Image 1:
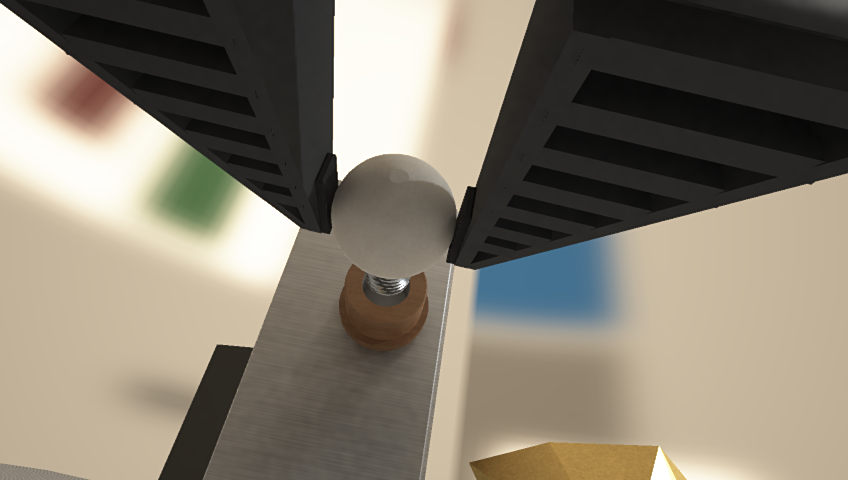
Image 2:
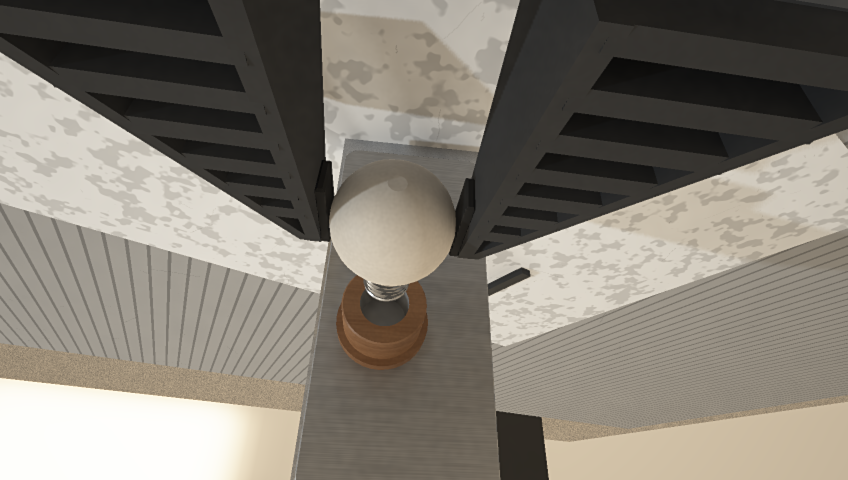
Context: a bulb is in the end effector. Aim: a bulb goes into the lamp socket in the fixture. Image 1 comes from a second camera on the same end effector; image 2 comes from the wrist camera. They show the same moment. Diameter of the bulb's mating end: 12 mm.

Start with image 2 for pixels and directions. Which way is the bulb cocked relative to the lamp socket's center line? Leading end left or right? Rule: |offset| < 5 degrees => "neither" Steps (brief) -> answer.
Leading end at (386, 281)
30 mm back along its center line: (394, 214)
If it were straight, that would be at (394, 214)
The difference has a component of 0.0 px left
At about 5.03 px/mm, that's 0.0 / 5.03 = 0.0 mm
Its rear end leans asin(0.0 / 30) = 0° that way
Answer: neither
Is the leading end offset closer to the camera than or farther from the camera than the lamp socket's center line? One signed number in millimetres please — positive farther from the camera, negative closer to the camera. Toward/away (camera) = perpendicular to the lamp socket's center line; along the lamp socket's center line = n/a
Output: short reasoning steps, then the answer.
Image 2: leading end at (386, 281), lamp socket at (384, 302)
Image 1: leading end at (387, 276), lamp socket at (386, 284)
Let g be the gap along the axis, d the offset away from image 2's camera, and s the offset to the right in image 2
s ≈ -0.2 mm
In image 2 it looks 5.5 mm out along the axis: 0.4 g + 0.92 d = 5.5
In image 1 it looks 2.2 mm out along the axis: 0.44 g - 0.89 d + 0.13 s = 2.2
Solving: g = 9.1 mm, d = 2.0 mm
Answer: 2.0
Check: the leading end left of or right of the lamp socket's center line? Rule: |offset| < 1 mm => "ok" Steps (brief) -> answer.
Leading end at (386, 281), lamp socket at (384, 302)
Gap along the axis ≈ 9.1 mm
Pushed straight in, it lands at (384, 296)
Its miss has a component of 0.9 px left
Scale that way ≈ 3.65 px/mm
Offset = 0.9 / 3.65 = 0.2 mm
Answer: ok
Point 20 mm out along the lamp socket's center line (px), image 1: (390, 248)
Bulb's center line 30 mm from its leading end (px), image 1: (395, 208)
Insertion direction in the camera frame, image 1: [-0.11, 0.52, 0.84]
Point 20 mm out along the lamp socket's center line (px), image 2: (388, 268)
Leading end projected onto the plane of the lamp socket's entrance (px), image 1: (385, 290)
